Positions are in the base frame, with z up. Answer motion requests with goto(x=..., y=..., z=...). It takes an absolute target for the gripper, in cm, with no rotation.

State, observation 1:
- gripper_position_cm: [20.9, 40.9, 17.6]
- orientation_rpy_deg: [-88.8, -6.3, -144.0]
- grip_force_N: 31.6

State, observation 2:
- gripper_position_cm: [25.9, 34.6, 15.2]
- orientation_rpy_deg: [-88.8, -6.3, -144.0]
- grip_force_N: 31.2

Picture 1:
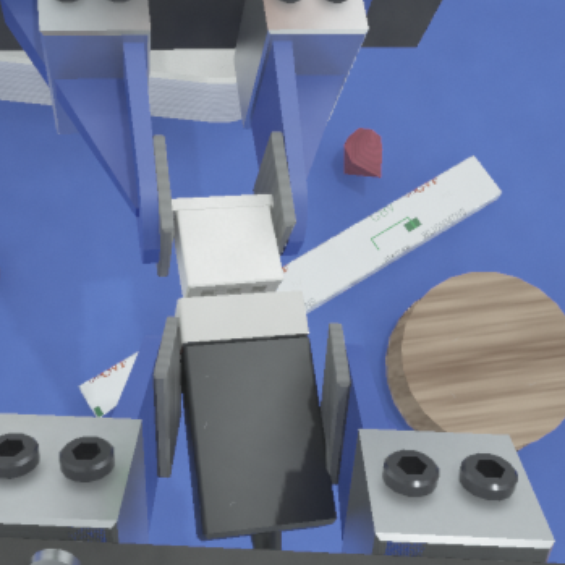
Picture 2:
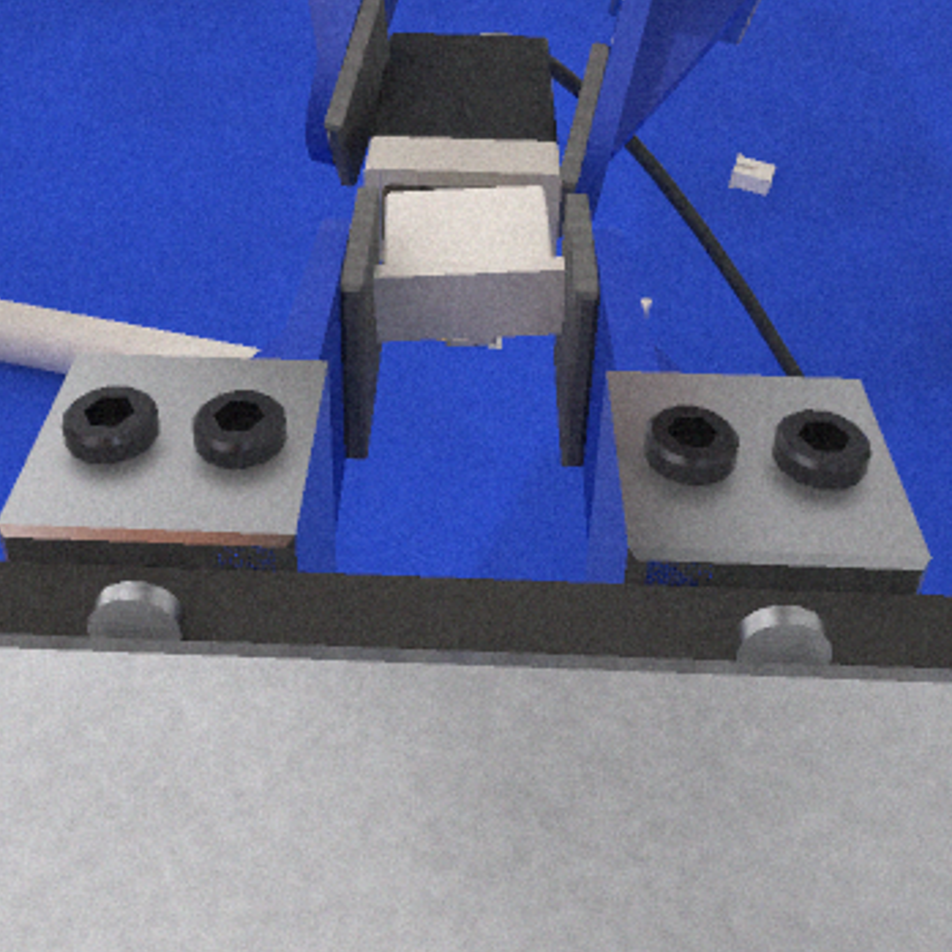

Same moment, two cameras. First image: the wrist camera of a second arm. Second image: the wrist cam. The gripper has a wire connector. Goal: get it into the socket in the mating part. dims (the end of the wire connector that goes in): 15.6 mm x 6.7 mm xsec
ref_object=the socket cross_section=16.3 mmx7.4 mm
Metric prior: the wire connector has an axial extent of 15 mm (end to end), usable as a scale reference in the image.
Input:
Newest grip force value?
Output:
31.2 N

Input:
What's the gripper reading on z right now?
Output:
15.2 cm
